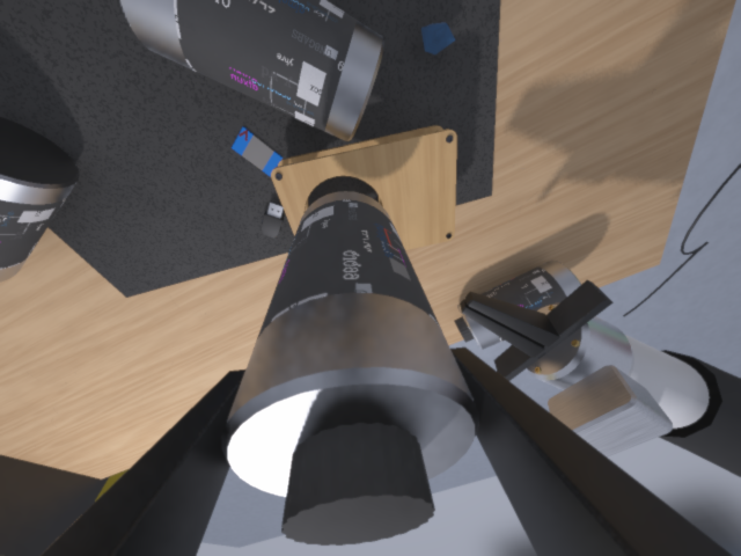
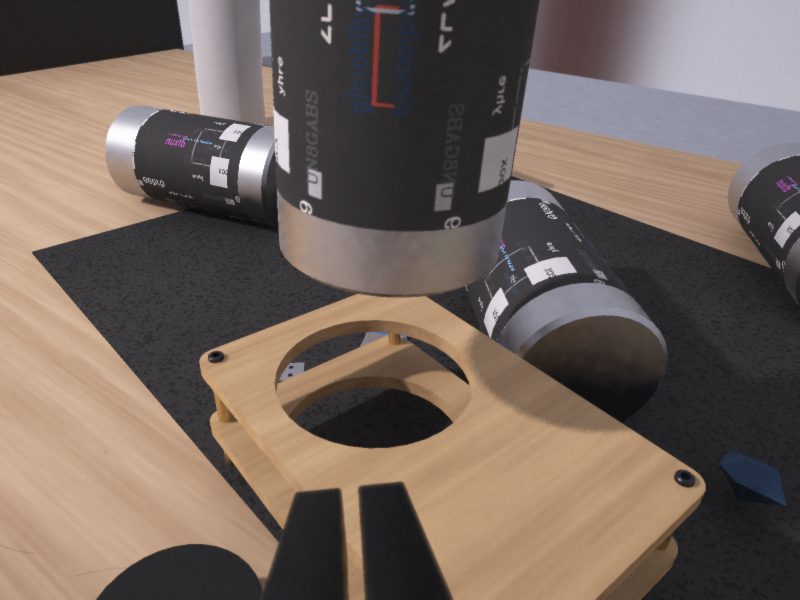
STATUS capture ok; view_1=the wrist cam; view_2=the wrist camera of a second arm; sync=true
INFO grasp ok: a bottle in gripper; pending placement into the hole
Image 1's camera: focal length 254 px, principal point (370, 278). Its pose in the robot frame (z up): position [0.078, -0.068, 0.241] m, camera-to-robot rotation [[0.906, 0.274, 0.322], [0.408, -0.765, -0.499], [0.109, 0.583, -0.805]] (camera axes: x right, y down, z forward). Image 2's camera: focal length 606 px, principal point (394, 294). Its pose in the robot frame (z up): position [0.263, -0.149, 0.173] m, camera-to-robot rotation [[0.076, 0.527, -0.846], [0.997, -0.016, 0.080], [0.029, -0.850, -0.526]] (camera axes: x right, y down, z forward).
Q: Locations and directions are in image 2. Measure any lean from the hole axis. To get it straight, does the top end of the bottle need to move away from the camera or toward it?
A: Toward

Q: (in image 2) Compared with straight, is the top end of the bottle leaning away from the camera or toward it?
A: Away

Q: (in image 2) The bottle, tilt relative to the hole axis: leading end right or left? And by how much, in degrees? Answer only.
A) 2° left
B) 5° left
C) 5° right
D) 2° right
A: A

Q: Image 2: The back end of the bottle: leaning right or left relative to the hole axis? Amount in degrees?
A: Right, 2°

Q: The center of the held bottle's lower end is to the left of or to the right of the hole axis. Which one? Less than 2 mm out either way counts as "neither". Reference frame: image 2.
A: Right

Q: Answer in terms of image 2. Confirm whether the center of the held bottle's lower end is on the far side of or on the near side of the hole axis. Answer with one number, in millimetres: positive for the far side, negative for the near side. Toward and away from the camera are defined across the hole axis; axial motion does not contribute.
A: +2
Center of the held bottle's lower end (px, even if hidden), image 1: (347, 239)
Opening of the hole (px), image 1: (344, 217)
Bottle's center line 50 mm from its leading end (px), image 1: (349, 283)
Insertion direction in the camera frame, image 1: [-0.11, -0.58, 0.80]
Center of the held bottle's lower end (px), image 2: (389, 246)
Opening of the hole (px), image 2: (374, 375)
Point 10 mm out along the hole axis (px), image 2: (374, 350)
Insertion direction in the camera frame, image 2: [-0.03, 0.85, 0.53]
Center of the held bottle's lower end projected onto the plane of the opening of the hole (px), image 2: (385, 372)
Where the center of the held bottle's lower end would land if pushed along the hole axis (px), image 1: (345, 212)
